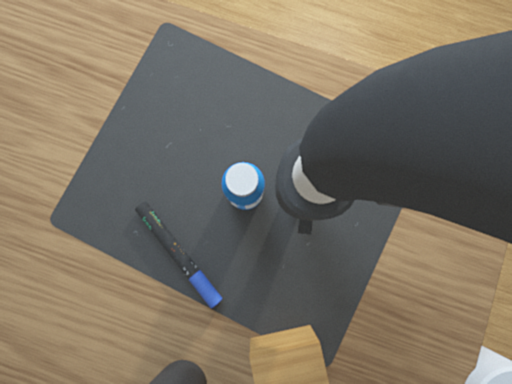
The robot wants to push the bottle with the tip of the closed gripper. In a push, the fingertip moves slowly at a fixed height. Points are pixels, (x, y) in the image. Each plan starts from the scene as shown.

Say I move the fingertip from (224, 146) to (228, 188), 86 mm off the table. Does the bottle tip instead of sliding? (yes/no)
yes

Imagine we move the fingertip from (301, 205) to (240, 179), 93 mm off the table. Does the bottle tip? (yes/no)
yes
